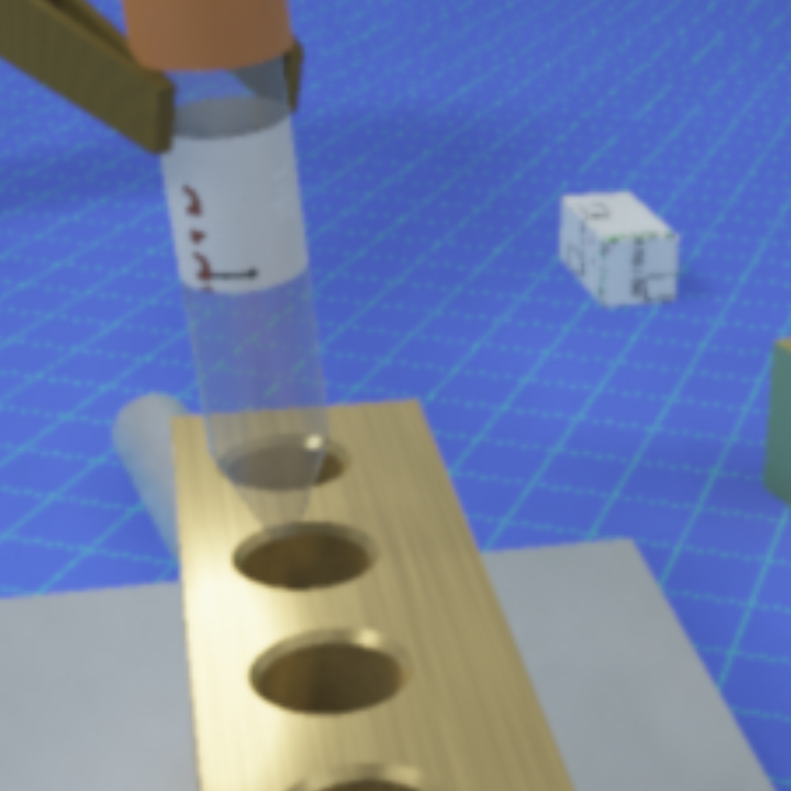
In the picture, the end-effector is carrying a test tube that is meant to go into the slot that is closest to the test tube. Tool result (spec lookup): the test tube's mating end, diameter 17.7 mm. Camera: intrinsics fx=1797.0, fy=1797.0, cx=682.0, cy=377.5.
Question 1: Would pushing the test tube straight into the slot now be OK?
No. Swing the test tube's back end 4.9° right and 3.8° away from the camera, pivoting on its leading end. Shift the test tube 3.2 mm right and 4.2 mm towards the camera. Then push it straight in.
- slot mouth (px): (305, 554)
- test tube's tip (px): (283, 531)
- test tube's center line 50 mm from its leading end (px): (239, 229)
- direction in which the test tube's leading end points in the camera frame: [0.02, 0.89, 0.46]
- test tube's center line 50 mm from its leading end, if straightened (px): (270, 219)
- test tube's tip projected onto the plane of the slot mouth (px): (283, 542)
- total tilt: 6.2°
